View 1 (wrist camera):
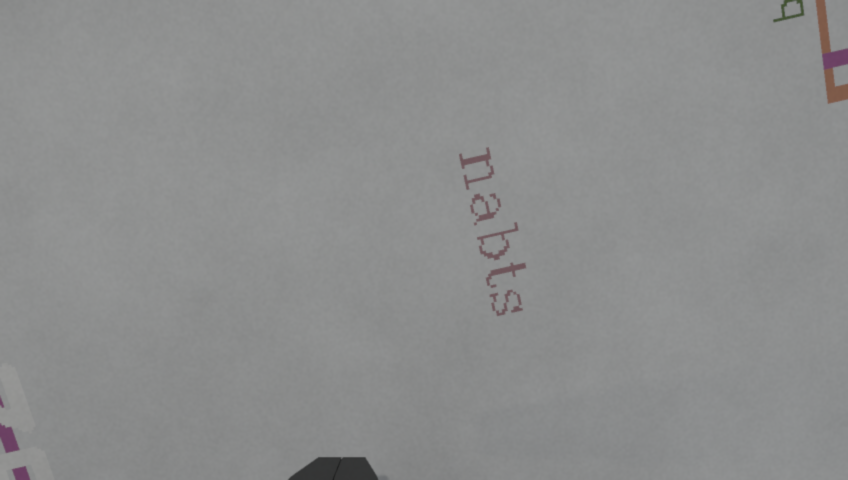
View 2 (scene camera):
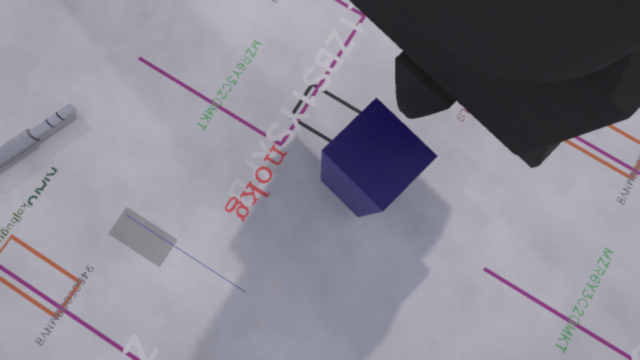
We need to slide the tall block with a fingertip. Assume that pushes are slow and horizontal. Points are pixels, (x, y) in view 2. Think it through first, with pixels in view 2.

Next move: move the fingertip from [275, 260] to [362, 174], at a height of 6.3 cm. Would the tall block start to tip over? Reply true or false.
Center of mass: [364, 171]
The push is 6.3 cm up, and the edge of the base is 1.5 cm past the center of mass.
Tipping takes table friction over about 0.2, and most tables have more.
Answer: true
